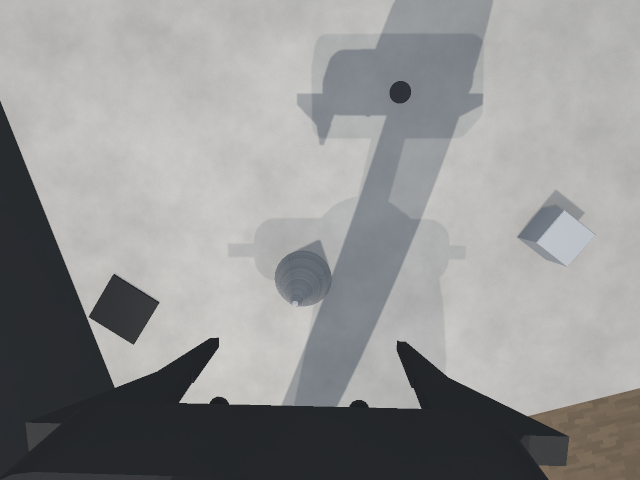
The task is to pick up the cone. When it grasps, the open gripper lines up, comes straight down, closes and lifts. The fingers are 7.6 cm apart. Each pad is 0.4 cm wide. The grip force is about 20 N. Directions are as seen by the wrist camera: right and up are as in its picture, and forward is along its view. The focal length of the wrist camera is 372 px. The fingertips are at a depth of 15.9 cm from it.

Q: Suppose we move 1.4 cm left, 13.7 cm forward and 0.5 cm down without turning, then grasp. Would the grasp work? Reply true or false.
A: true

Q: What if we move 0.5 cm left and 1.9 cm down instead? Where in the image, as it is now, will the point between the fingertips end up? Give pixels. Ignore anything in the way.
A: (295, 387)

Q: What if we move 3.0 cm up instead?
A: (307, 274)

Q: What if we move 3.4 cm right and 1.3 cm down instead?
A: (387, 374)

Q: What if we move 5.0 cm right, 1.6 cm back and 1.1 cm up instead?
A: (436, 328)

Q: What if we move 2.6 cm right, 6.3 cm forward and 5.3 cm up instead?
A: (354, 226)

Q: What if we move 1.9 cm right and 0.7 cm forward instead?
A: (350, 339)

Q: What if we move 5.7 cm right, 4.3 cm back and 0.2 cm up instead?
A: (483, 374)

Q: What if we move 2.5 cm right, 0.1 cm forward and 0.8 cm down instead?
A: (365, 361)
